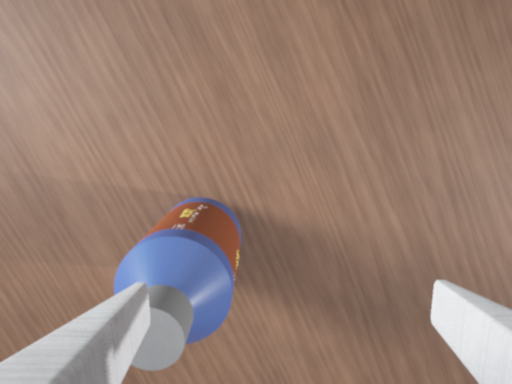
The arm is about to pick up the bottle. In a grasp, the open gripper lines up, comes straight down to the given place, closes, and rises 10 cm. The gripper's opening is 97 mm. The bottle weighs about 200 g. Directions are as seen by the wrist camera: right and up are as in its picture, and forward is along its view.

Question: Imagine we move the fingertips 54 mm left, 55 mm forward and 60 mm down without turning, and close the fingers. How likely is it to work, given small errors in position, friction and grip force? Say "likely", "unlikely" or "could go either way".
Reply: unlikely

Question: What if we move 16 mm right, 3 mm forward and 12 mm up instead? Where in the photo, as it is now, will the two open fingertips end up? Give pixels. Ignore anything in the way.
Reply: (197, 266) and (473, 264)
